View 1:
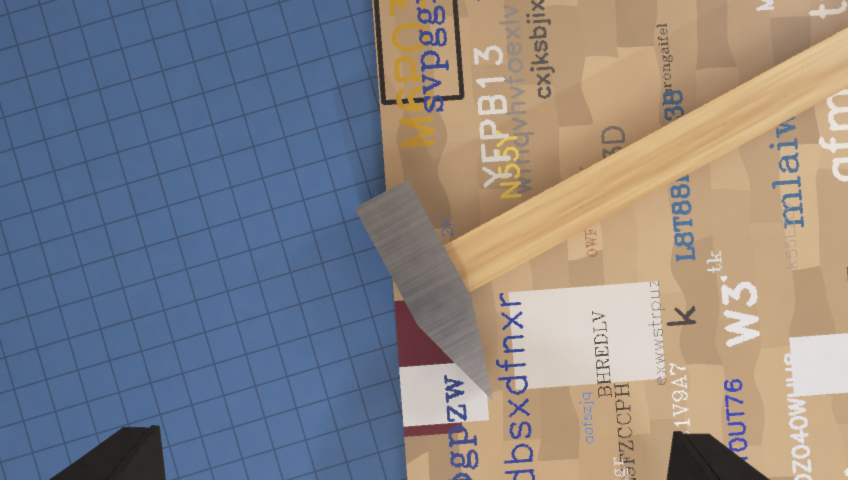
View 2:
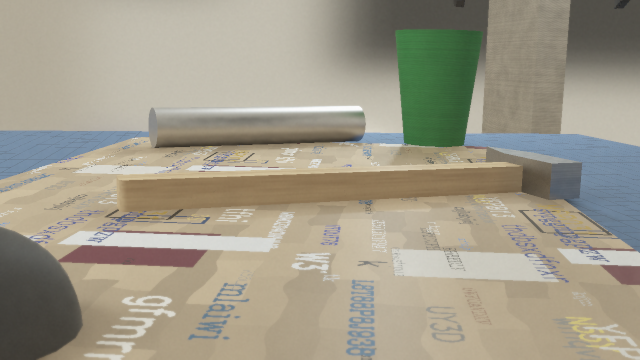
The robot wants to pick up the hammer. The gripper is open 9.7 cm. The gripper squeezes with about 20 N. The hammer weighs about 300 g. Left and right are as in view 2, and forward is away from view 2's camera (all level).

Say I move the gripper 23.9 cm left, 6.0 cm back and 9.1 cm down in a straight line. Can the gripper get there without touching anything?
Yes.
